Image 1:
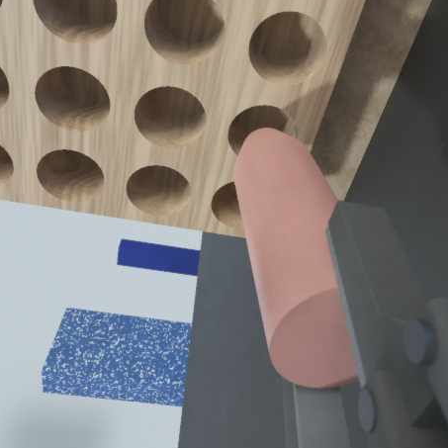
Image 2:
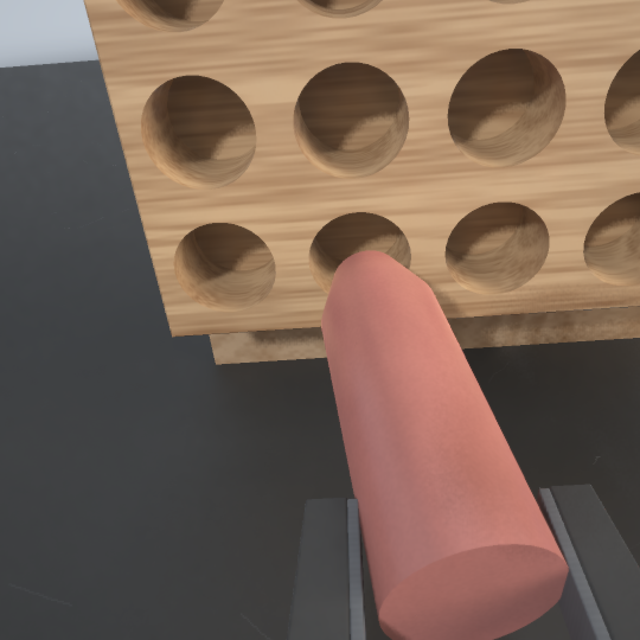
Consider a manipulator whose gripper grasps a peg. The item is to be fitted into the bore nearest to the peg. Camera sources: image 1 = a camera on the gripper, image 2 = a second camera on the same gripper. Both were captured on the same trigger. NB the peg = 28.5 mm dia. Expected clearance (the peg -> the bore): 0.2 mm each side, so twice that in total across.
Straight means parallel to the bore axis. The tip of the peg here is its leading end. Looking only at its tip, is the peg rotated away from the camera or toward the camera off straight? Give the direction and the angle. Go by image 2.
Toward the camera, 6°

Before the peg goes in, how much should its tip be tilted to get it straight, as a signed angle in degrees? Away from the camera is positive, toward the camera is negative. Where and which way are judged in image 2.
+6°

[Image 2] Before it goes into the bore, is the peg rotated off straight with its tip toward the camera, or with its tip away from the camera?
It's rotated with its tip toward the camera.

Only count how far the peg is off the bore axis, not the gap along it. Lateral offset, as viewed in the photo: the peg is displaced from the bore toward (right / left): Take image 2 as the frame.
Right

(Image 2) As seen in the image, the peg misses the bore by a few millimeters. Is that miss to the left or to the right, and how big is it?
To the right, 1.4 mm

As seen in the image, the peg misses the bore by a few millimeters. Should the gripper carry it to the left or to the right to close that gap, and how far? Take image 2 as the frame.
To the left, 1.4 mm

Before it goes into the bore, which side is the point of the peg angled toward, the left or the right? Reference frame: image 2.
It's angled toward the left.

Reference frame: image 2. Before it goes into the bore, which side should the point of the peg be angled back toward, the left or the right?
It should be angled back toward the right.
